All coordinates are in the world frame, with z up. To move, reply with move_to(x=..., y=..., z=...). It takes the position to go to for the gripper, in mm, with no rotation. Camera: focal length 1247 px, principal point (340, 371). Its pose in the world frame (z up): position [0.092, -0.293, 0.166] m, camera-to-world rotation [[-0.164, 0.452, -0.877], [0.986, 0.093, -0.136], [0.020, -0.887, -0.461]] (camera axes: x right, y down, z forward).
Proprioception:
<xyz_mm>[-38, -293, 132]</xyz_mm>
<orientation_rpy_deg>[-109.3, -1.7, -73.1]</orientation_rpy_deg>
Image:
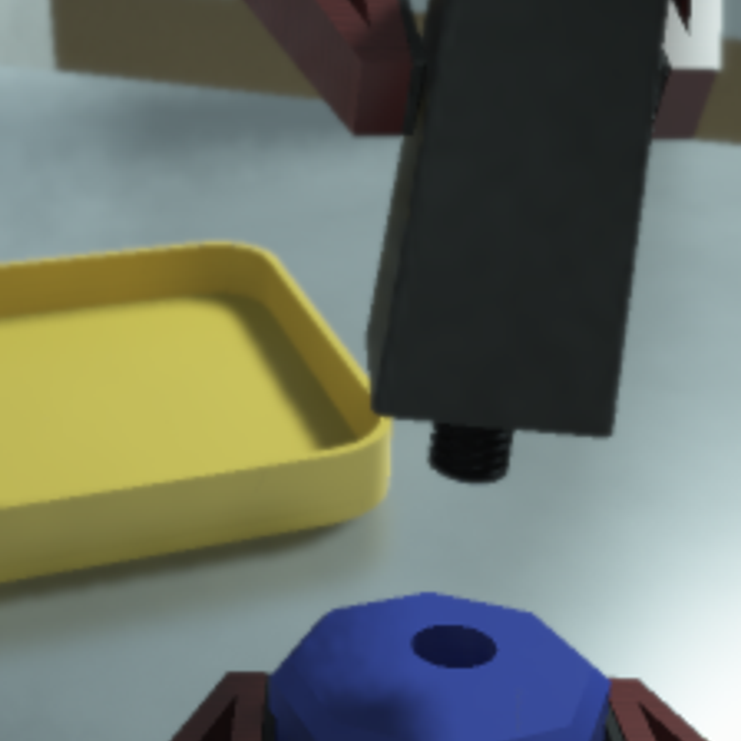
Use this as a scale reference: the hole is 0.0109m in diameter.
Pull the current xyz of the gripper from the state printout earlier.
[-38, -293, 132]
